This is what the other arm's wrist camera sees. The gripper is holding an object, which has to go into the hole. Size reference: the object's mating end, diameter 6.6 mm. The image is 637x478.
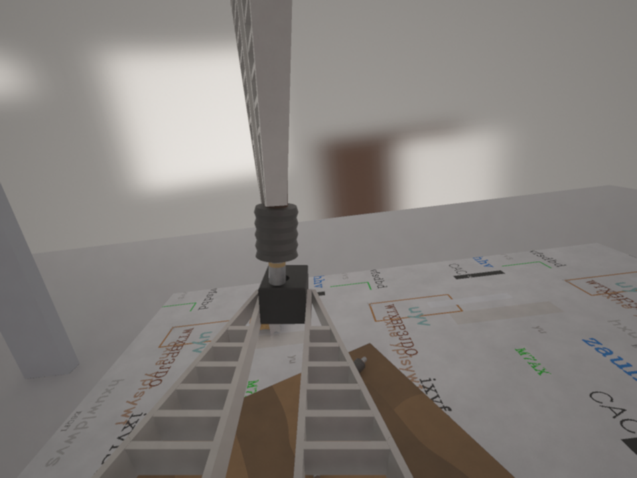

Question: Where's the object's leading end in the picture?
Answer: (277, 282)
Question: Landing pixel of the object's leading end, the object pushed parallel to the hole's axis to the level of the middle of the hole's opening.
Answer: (277, 283)
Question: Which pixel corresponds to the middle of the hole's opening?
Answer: (280, 278)
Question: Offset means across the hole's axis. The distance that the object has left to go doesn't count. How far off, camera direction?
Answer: 4.5 mm too close to the camera.
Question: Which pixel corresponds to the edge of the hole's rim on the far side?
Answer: (280, 274)
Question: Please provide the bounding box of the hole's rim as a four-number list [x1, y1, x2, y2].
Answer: [271, 274, 289, 282]
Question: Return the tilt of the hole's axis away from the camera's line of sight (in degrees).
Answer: 64.8 degrees
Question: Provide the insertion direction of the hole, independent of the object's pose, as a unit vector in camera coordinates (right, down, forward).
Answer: [0.00, 0.95, 0.31]
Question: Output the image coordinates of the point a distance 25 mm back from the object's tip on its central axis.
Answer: (276, 221)
